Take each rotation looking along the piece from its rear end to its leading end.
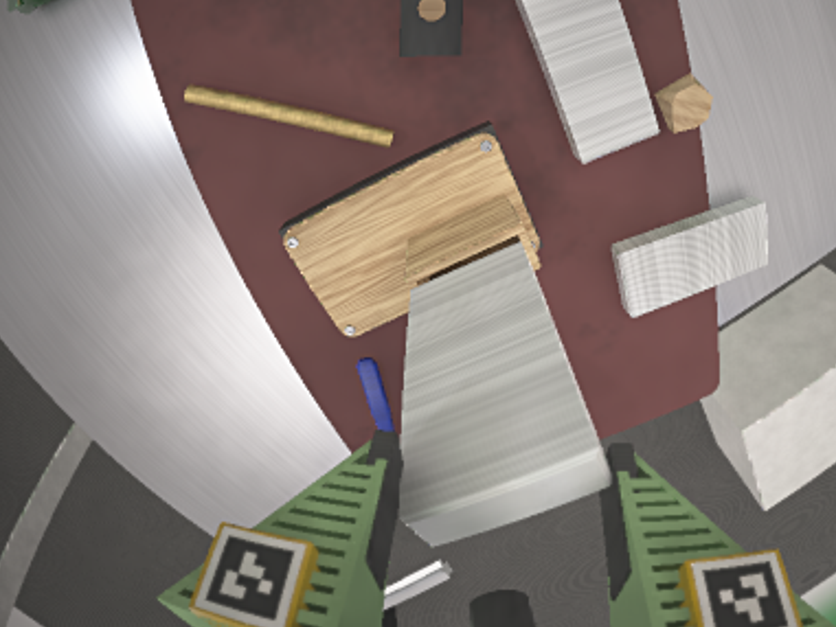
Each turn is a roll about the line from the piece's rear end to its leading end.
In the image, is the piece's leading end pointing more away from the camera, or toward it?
Away
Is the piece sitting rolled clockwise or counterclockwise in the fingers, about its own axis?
Counterclockwise
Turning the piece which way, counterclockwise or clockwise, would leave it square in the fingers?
Clockwise
